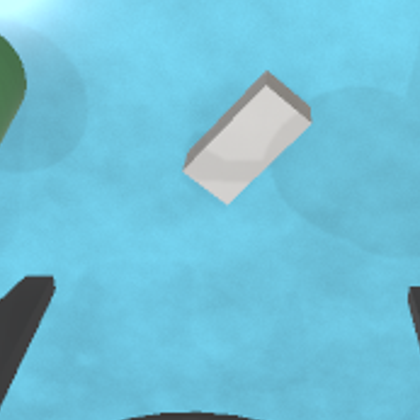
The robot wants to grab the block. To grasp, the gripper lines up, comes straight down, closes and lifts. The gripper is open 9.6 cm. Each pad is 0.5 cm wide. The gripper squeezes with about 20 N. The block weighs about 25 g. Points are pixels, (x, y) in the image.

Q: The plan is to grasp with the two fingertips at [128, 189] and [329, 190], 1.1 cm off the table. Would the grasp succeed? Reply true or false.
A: false
